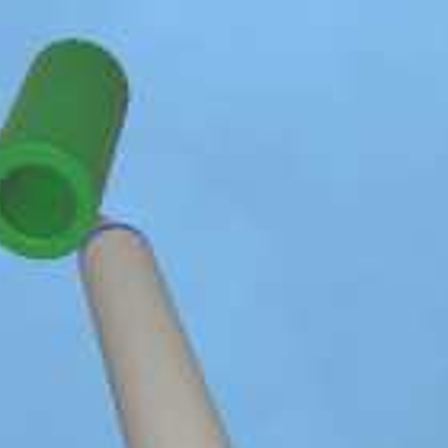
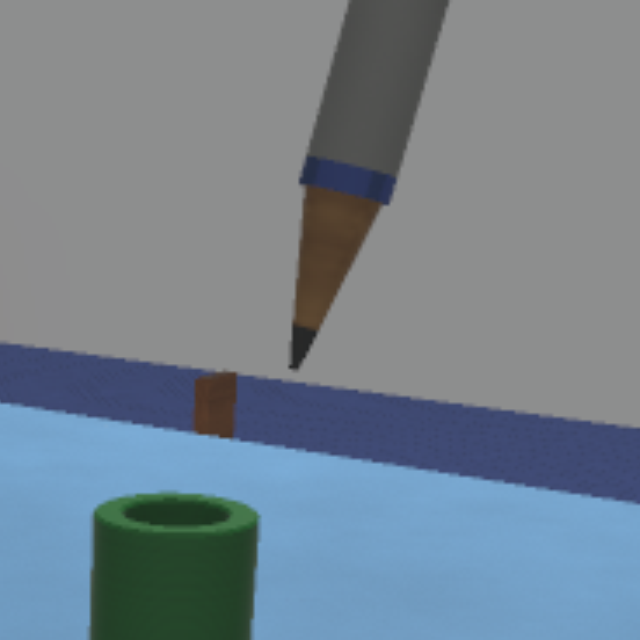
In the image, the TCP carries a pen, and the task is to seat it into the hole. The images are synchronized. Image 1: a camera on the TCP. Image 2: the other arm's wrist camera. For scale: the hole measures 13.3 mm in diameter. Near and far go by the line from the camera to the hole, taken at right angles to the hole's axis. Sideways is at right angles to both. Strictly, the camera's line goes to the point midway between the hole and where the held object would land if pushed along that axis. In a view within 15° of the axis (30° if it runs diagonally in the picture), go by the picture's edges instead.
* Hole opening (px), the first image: [36, 204]
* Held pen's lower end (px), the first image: [101, 218]
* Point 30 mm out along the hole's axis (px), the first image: [7, 283]
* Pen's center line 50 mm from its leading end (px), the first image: [139, 332]
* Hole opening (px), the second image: [176, 512]
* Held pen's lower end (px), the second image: [293, 369]
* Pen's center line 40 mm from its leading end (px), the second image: [394, 17]
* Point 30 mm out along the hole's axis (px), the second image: [188, 258]
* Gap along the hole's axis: 16.7 mm
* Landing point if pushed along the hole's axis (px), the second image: [283, 505]
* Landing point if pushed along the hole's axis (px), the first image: [113, 177]

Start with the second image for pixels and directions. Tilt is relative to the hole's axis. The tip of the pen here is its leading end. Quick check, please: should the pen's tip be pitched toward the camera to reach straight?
No

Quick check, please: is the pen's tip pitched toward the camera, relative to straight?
Yes

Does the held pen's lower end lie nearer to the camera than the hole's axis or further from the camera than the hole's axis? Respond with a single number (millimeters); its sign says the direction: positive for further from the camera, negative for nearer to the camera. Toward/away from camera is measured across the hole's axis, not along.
5.0

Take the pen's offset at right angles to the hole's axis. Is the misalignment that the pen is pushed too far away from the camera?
Yes

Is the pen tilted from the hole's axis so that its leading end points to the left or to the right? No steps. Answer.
Left

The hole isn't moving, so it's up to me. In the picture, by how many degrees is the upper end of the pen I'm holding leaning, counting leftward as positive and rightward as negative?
-12°

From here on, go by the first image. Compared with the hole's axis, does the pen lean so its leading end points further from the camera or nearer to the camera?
Further

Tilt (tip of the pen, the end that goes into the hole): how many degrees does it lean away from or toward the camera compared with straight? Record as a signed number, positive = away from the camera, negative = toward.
11°

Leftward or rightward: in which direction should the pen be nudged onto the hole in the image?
Leftward

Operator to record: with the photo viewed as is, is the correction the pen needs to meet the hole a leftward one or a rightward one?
Leftward
